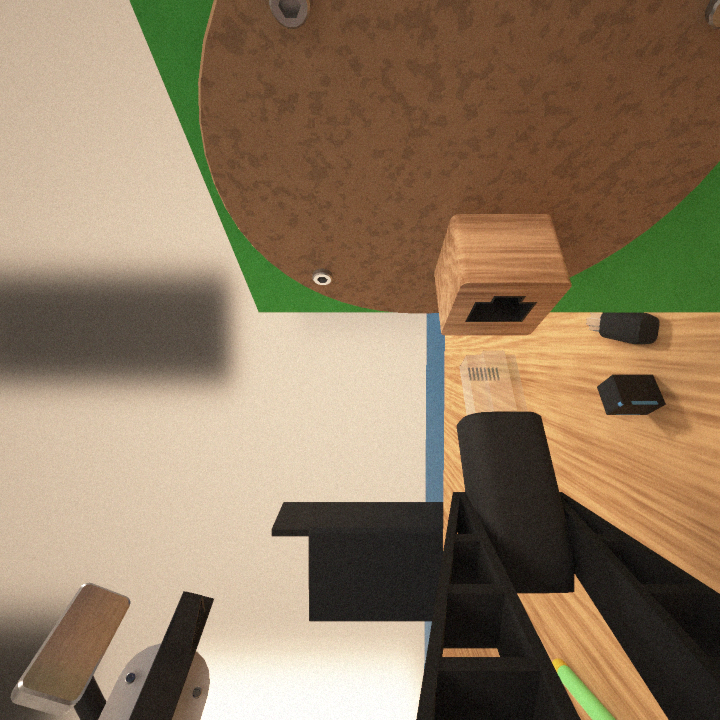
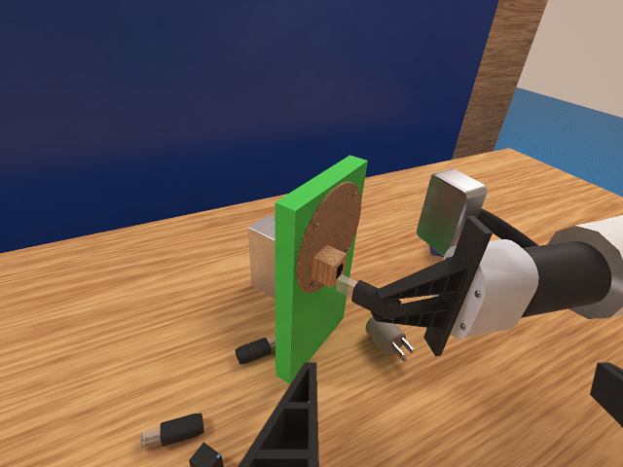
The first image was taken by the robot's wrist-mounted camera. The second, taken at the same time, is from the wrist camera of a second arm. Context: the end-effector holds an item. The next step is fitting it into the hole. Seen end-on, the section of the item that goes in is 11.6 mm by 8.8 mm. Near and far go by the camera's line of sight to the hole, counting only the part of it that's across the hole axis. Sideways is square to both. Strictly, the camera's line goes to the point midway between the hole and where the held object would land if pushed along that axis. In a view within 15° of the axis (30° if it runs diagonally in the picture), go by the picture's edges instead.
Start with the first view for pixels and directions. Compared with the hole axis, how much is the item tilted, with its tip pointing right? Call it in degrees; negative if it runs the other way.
-1
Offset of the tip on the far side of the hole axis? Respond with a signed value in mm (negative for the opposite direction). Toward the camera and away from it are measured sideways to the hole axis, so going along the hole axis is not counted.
10.7
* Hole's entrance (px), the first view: [499, 312]
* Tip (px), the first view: [486, 360]
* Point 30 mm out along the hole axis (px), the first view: [525, 446]
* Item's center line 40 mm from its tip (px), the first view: [519, 541]
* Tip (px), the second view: [338, 282]
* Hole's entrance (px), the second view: [339, 270]
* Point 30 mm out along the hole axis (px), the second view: [373, 287]
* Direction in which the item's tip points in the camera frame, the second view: [-0.83, -0.37, 0.42]
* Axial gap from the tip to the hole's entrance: 6.4 mm
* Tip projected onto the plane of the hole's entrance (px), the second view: [331, 278]
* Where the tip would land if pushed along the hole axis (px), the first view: [482, 337]
